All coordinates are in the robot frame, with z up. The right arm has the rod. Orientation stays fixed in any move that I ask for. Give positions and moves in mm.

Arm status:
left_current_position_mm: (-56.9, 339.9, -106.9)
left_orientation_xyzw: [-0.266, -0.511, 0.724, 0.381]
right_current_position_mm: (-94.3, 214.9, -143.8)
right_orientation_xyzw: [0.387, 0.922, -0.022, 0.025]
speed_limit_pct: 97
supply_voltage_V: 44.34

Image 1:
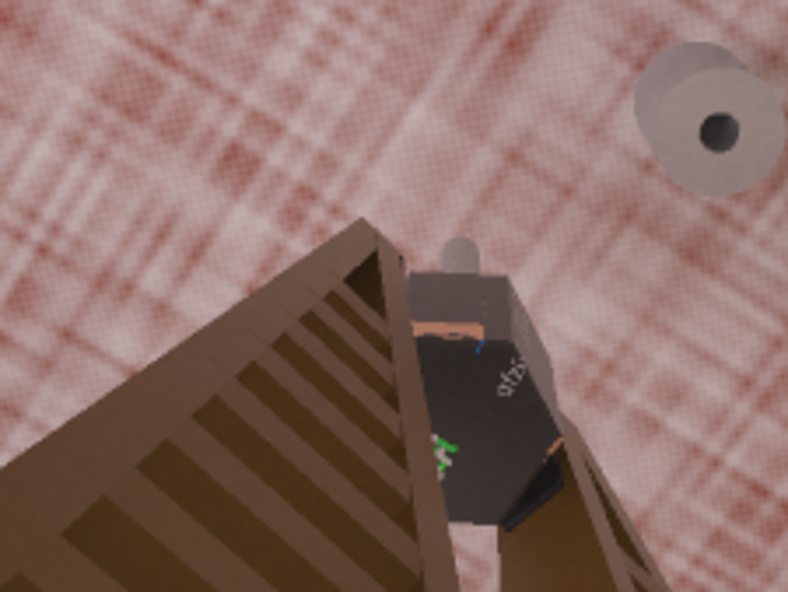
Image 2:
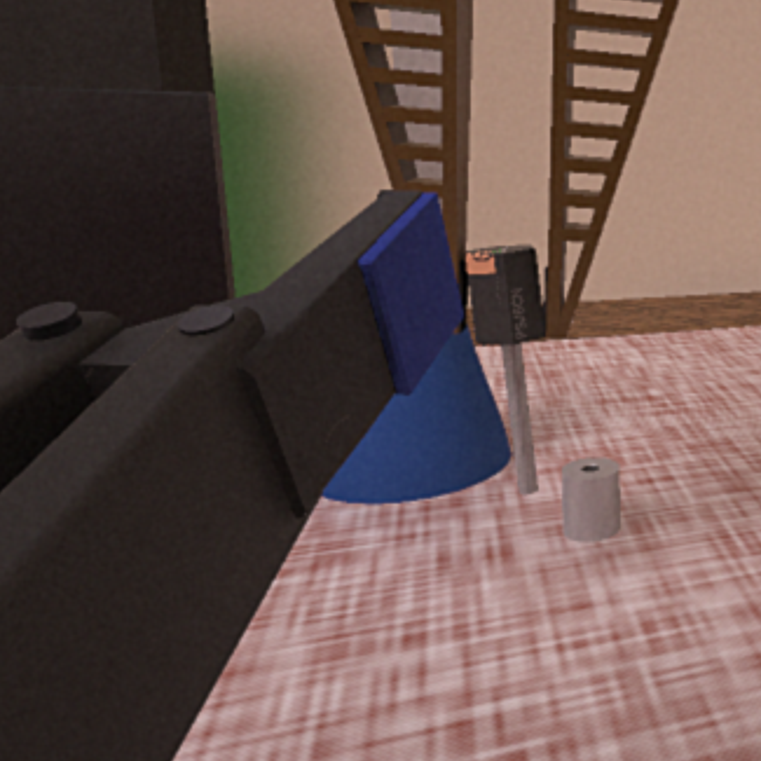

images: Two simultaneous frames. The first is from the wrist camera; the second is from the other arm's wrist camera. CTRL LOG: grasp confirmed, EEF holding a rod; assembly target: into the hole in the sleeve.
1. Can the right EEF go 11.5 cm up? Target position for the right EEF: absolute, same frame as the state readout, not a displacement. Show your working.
Now at (-94.3, 214.9, -143.8)
Move by (0.0, 0.0, 115.0)
x: -94.3 + 0.0 = -94.3
y: 214.9 + 0.0 = 214.9
z: -143.8 + 115.0 = -28.8
Answer: (-94.3, 214.9, -28.8)
